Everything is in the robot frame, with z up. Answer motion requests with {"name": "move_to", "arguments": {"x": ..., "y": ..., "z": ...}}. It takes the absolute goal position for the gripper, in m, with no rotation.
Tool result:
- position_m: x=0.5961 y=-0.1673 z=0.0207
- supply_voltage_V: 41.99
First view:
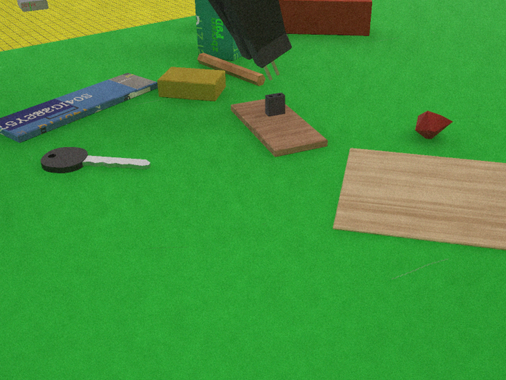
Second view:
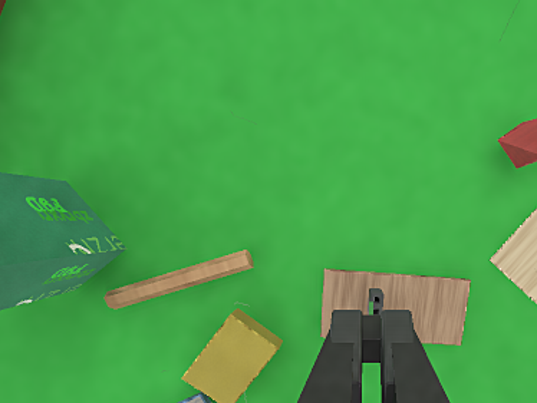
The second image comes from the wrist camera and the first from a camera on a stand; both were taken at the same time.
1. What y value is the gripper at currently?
-0.1673

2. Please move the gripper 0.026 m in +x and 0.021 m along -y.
{"name": "move_to", "arguments": {"x": 0.6221, "y": -0.1883, "z": 0.0207}}
